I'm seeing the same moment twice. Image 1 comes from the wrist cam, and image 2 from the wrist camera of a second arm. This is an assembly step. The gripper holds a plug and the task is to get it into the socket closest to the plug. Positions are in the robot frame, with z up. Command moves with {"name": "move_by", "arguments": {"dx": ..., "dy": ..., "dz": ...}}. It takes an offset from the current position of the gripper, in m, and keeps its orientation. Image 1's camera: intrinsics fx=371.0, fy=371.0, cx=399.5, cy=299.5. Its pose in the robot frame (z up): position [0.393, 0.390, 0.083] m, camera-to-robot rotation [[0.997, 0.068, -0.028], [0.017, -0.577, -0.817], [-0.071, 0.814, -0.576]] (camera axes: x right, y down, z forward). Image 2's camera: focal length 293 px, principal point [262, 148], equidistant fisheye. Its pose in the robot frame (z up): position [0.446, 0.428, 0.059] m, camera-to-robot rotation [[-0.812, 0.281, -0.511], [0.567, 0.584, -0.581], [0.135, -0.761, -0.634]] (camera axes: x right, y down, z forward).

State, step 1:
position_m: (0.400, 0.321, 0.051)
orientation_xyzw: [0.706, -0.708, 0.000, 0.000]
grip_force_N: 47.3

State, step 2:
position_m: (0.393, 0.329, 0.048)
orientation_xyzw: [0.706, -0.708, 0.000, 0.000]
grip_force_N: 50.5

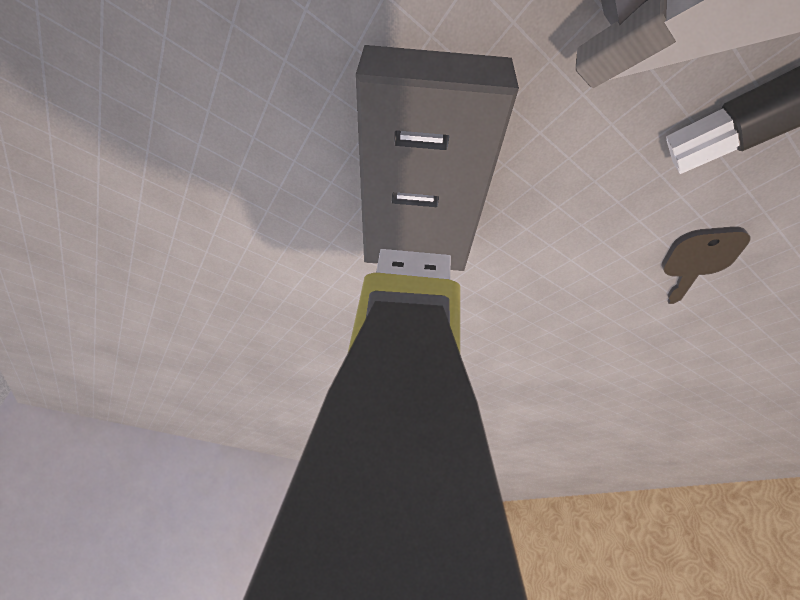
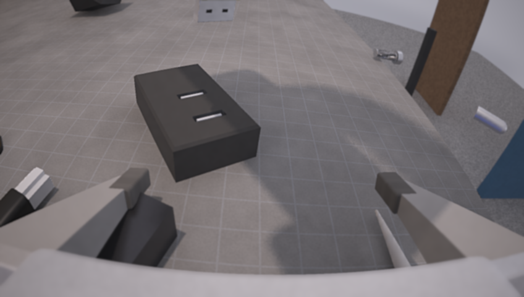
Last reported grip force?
50.5 N

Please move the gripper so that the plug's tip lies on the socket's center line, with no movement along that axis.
{"name": "move_by", "arguments": {"dx": 0.000, "dy": 0.001, "dz": 0.000}}
